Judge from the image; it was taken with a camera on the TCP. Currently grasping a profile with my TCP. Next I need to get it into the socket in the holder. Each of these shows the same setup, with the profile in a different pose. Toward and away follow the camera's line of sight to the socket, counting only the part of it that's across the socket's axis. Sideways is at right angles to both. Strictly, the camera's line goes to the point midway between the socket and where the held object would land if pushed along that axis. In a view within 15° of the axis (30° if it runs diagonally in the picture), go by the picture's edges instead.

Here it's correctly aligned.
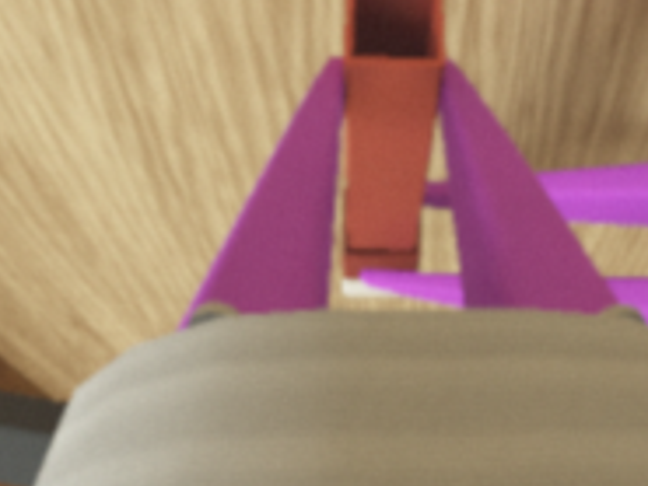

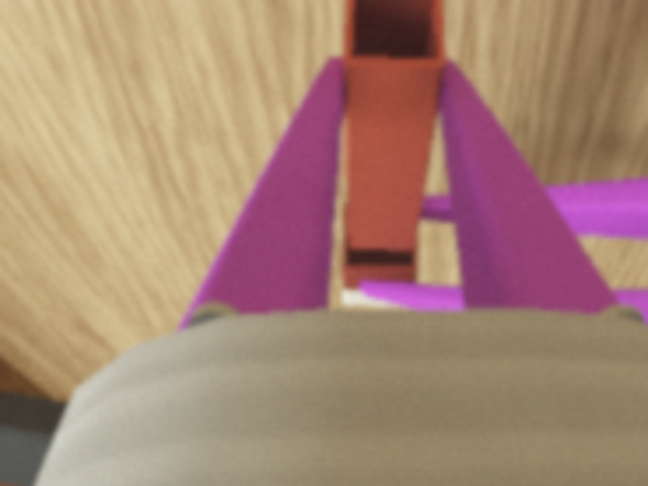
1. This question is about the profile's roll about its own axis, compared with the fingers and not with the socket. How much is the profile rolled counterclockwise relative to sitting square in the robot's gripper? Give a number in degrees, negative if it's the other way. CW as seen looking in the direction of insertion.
0

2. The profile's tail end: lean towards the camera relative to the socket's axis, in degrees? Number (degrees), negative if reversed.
0

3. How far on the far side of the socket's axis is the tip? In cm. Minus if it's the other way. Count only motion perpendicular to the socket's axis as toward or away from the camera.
+0.01

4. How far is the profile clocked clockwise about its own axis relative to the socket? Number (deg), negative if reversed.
0

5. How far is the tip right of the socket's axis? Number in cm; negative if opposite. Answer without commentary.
+0.01

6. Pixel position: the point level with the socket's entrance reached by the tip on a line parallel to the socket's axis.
(381, 234)

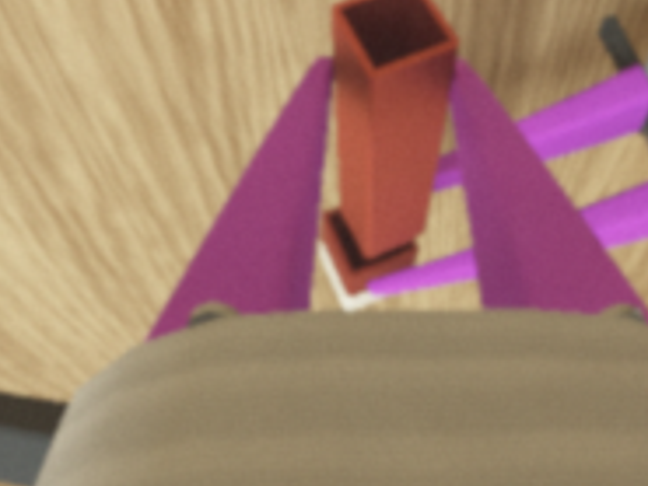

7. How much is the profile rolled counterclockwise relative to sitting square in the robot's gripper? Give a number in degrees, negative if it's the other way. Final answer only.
+27

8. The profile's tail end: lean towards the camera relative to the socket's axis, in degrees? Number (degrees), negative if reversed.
-1

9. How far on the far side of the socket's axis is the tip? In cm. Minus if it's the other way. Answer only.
+0.18

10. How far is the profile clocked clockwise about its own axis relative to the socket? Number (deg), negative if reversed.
-2

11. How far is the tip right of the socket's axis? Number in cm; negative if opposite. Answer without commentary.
+0.27

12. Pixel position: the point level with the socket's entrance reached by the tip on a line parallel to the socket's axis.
(380, 228)

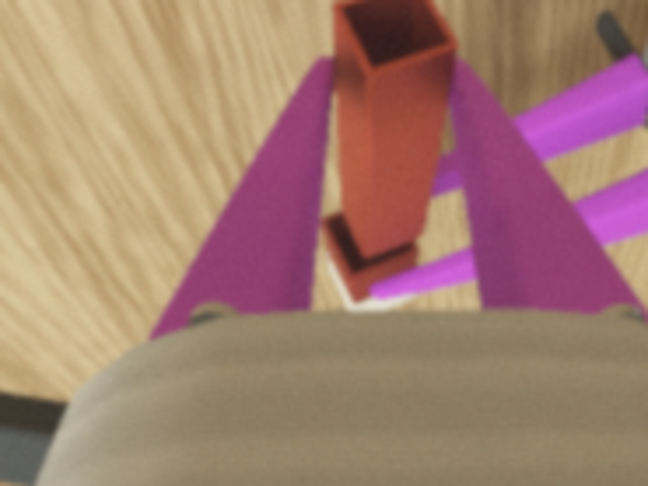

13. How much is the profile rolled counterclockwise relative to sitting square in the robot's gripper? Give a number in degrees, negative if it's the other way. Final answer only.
+24

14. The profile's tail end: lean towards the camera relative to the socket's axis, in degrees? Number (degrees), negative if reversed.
+4

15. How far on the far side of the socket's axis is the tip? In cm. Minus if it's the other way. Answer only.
+0.14

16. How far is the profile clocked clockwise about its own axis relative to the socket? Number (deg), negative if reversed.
+2

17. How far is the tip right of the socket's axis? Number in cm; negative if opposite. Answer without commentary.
+0.41

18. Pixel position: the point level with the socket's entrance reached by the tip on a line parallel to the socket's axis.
(382, 229)

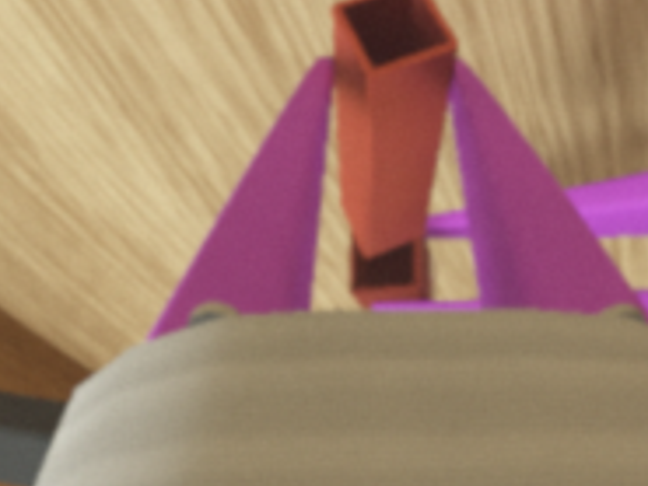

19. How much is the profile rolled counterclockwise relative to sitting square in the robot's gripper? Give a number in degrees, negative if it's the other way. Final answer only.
+25

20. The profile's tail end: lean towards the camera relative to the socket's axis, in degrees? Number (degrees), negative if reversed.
+8

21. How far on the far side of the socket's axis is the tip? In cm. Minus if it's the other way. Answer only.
+0.01

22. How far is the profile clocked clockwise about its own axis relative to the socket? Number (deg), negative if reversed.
-25

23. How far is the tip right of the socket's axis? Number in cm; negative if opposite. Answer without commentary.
+0.57

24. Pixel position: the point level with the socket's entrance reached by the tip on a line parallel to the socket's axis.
(399, 249)

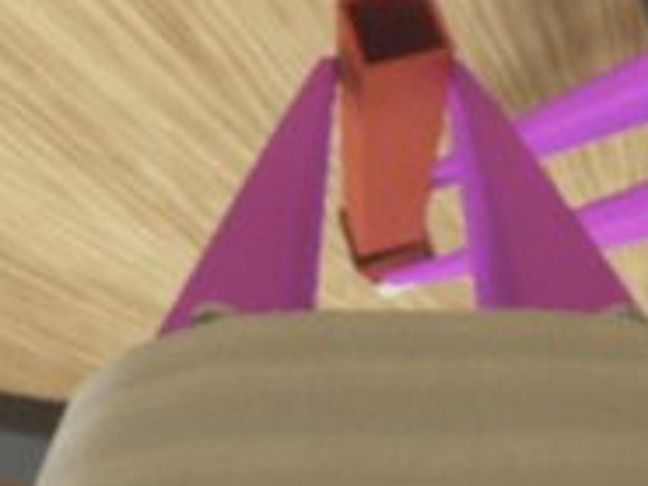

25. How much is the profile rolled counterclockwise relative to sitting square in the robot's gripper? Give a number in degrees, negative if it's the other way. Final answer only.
+17

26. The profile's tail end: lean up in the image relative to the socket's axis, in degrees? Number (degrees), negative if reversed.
+6

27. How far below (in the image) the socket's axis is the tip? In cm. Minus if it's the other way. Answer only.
+0.24

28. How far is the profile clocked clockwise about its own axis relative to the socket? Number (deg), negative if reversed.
0

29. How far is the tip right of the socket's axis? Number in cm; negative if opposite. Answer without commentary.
+0.58

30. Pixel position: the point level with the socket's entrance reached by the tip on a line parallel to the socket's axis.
(396, 234)

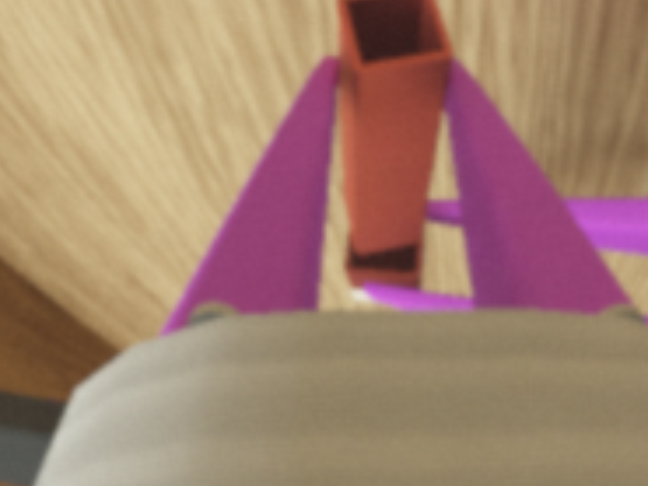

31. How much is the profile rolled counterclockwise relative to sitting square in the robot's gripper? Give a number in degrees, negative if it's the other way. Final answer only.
+13

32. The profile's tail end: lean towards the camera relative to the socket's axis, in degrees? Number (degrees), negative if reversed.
-3

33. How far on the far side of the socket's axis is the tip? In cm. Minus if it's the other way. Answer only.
+0.28

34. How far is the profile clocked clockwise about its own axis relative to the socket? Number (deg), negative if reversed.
-18

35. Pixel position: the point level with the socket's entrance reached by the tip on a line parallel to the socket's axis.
(383, 231)

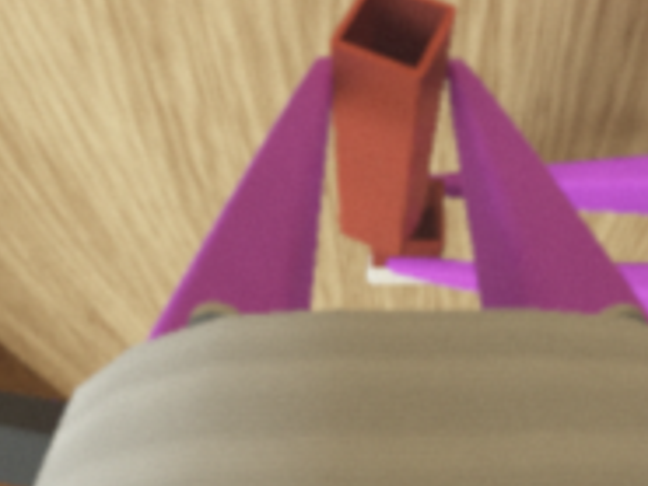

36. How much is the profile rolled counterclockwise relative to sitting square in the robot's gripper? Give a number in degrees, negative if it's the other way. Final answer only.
-24

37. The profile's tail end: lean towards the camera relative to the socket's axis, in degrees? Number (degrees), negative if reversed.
0

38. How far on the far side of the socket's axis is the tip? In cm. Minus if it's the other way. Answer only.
-0.76

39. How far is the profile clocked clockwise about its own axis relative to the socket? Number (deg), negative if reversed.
+24

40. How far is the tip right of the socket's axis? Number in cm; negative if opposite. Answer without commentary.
-0.76

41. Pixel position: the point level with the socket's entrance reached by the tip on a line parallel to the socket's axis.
(381, 230)
